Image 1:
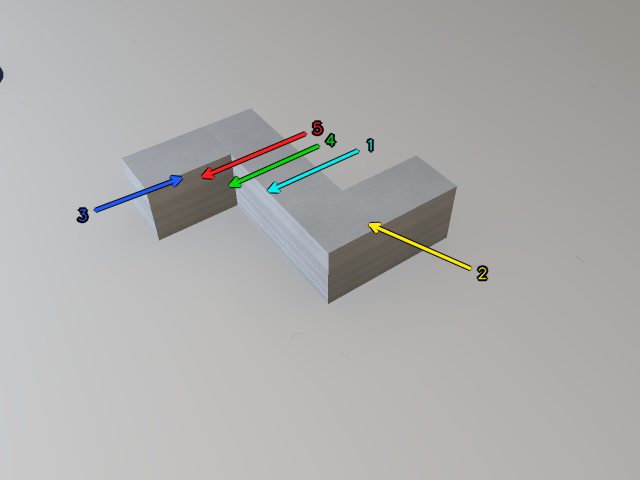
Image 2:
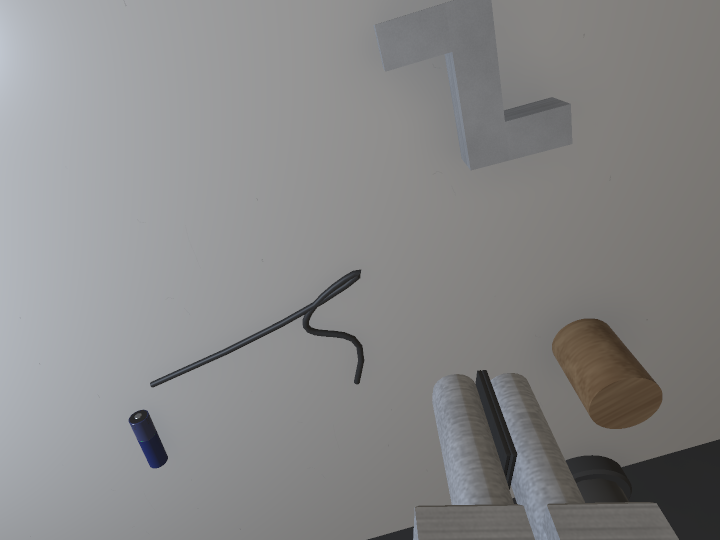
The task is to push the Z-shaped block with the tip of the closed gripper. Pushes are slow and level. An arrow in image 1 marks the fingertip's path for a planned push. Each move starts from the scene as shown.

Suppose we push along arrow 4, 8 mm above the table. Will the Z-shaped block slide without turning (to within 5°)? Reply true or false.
false

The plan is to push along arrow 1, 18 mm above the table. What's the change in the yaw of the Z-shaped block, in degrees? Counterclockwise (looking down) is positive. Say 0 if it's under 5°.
13

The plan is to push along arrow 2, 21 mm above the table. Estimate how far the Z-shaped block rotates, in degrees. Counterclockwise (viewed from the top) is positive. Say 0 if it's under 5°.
0
